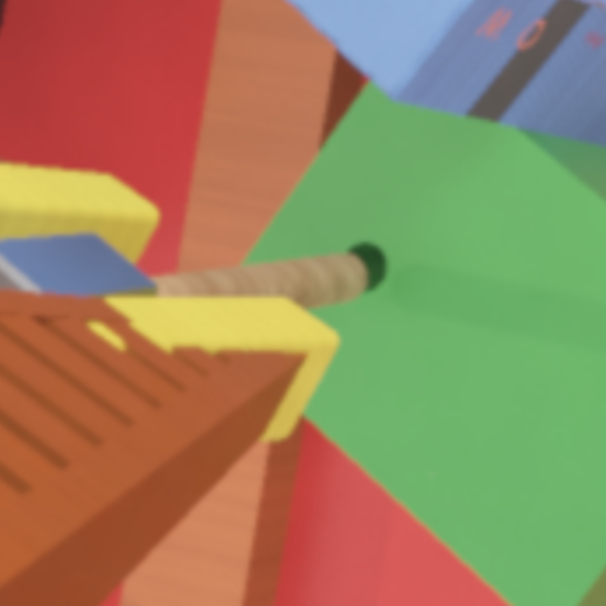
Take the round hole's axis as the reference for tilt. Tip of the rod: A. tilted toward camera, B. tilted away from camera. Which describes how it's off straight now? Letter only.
B
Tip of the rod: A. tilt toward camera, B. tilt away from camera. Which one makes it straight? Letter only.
A
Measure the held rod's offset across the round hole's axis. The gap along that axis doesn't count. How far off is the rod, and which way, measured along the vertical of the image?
1.1 mm toward the bottom
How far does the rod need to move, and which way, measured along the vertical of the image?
1.1 mm toward the top
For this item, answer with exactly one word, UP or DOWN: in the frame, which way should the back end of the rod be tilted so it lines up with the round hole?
UP
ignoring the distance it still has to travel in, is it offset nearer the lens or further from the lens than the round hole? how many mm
further from the lens, 0.7 mm
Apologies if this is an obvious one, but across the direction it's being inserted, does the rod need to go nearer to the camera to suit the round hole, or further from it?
nearer
